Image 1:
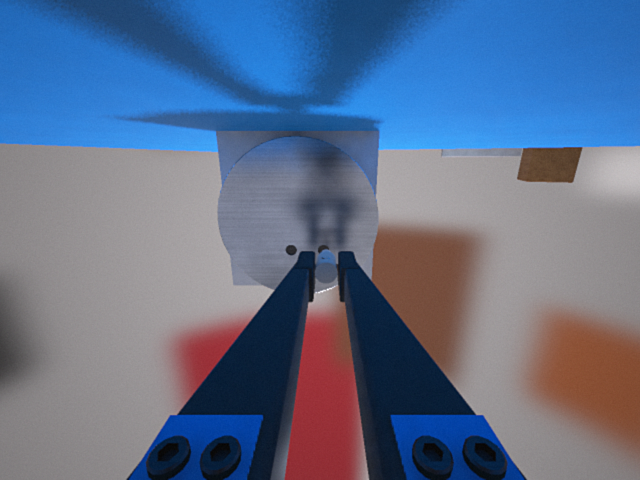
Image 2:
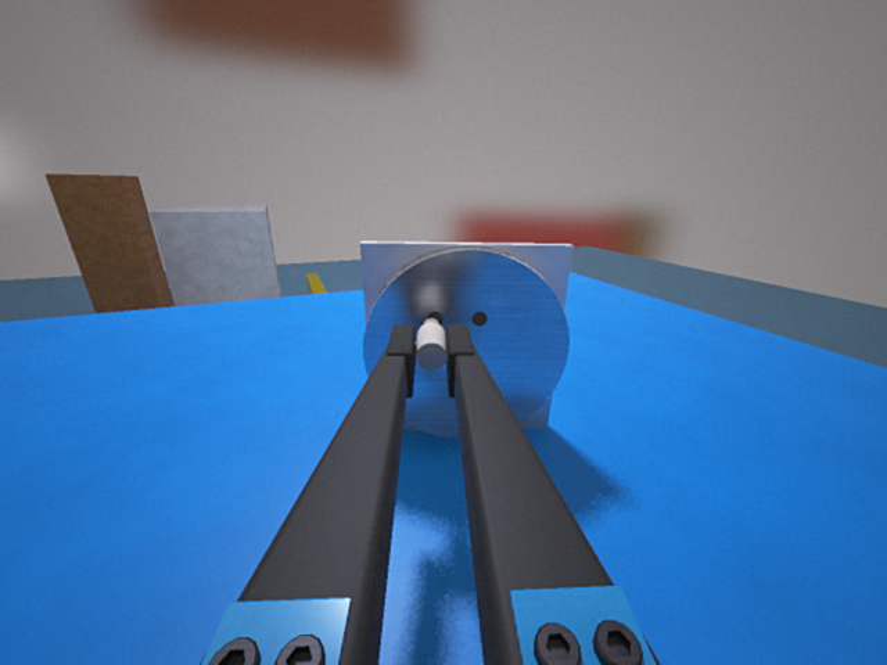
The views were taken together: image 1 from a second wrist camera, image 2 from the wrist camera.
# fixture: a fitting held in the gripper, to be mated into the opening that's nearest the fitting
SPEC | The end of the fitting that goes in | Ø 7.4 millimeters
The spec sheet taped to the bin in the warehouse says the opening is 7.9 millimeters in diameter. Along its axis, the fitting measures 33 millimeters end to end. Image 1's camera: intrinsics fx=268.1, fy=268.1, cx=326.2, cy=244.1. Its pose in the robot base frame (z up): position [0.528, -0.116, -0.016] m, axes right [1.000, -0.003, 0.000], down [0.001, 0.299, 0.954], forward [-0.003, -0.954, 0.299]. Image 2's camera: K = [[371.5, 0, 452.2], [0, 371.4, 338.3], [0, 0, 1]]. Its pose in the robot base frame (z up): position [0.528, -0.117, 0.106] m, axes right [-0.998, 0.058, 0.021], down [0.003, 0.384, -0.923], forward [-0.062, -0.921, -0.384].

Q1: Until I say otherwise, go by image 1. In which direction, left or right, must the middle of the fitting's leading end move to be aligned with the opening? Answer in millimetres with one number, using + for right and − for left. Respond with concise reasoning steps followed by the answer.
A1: Tip at (326, 254), opening at (323, 250)
Gap along the axis ≈ 9.2 mm
Pushed straight in, it lands at (326, 250)
Its miss has a component of 2.8 px right
Scale that way ≈ 1.44 px/mm
Offset = 2.8 / 1.44 = 1.9 mm
Answer: -1.9
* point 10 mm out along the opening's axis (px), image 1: (323, 255)
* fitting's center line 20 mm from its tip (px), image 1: (326, 264)
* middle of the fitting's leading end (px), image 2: (431, 325)
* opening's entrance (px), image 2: (435, 318)
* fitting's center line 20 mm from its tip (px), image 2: (431, 342)
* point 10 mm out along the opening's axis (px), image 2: (435, 325)
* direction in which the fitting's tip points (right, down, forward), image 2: [-0.05, -0.41, 0.91]
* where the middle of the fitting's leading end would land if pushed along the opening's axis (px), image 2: (431, 318)
